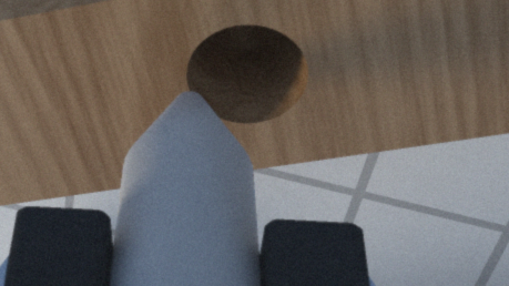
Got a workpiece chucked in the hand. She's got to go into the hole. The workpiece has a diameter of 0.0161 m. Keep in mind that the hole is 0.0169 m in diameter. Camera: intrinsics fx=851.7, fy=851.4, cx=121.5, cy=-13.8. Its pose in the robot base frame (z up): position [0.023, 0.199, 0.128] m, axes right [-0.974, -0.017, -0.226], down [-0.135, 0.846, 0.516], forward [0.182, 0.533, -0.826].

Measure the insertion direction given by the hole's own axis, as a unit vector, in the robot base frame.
[0.14, 0.04, -0.99]

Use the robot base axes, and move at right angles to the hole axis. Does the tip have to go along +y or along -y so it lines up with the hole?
-y

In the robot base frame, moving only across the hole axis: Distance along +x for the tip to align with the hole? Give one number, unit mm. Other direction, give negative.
-7.7

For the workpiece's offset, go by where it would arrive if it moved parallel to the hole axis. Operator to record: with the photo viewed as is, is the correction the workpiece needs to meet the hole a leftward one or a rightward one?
Rightward

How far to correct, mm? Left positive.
-8.0 mm

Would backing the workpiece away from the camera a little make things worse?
Yes

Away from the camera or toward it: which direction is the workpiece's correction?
Toward the camera.

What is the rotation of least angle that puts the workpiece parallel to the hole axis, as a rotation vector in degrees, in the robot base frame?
[0, 0, 0]
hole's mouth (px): (246, 75)
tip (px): (189, 103)
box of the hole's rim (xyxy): [186, 24, 308, 123]
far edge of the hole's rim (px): (246, 123)
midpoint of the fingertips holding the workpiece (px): (186, 239)
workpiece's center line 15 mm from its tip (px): (187, 177)
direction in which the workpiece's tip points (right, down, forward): [0.08, -0.49, 0.87]
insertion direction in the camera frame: [0.08, -0.49, 0.87]
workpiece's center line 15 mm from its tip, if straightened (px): (187, 177)
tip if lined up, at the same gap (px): (247, 90)
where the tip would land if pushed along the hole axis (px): (190, 87)
